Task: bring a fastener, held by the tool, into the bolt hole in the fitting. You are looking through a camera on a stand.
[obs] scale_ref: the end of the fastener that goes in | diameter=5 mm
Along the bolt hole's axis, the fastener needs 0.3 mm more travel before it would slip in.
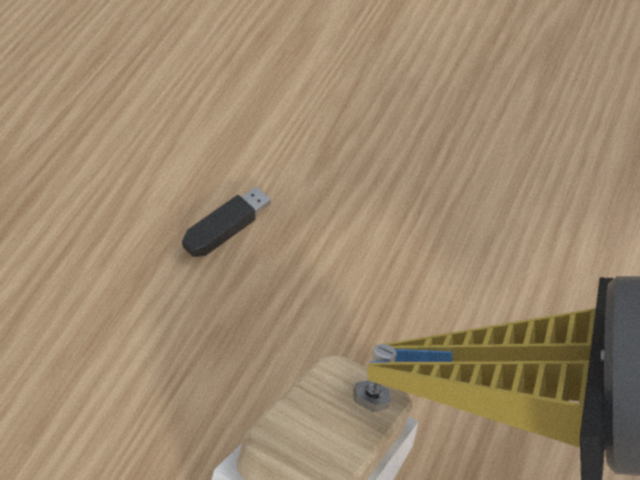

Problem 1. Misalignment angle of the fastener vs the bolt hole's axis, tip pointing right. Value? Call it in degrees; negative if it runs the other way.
3
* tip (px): [373, 390]
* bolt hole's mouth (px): [373, 392]
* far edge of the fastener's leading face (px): [374, 387]
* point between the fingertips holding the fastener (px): [373, 362]
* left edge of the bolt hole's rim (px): [366, 389]
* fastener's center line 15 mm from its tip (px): [382, 361]
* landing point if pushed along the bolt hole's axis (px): [372, 391]
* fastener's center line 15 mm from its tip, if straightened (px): [384, 361]
